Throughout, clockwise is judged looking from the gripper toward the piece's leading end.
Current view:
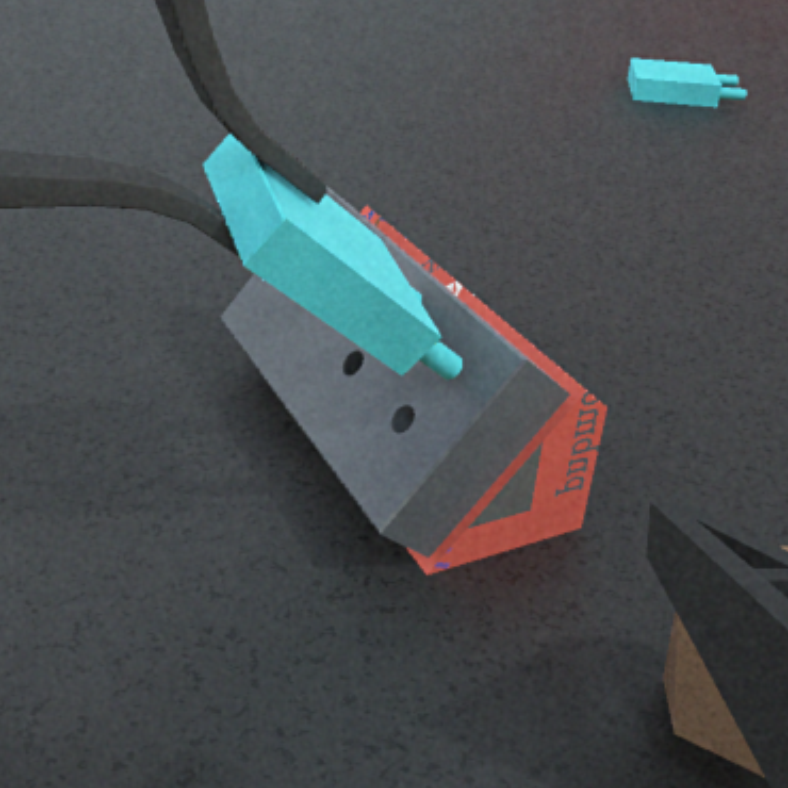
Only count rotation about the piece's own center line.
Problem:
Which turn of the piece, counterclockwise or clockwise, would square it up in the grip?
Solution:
counterclockwise

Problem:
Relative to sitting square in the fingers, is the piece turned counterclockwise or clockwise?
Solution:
clockwise
